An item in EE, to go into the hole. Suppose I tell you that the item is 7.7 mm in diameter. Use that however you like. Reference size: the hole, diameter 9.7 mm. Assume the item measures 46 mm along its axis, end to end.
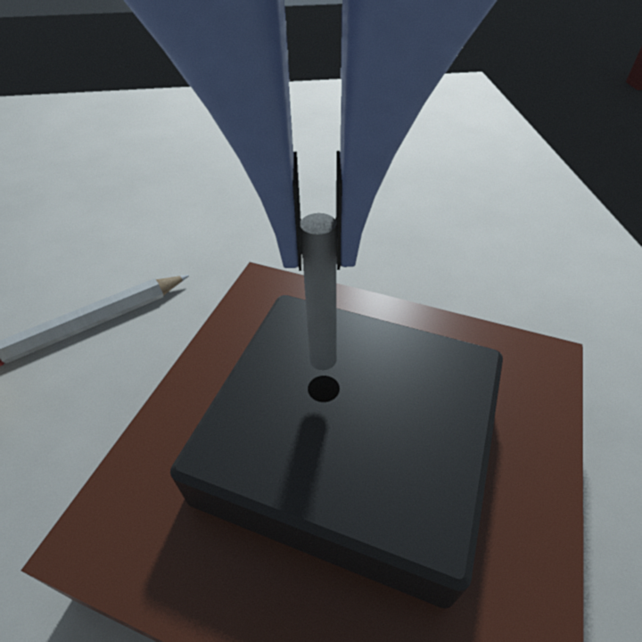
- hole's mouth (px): (323, 388)
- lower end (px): (323, 359)
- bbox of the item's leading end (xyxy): [309, 348, 336, 370]
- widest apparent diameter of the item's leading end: 27 px
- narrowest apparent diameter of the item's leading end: 21 px
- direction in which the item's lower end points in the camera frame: [0.02, 0.68, 0.73]
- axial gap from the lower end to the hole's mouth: 11.3 mm
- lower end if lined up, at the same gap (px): (323, 365)
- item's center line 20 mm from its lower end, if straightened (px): (322, 310)
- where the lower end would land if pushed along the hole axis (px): (323, 382)
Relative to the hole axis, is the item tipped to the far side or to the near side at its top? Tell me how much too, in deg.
0.3 deg to the far side
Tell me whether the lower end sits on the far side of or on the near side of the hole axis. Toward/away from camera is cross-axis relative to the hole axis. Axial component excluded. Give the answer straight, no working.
far side
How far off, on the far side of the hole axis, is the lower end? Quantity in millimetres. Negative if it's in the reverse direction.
2.2
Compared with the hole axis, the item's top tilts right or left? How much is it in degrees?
0.6 deg left
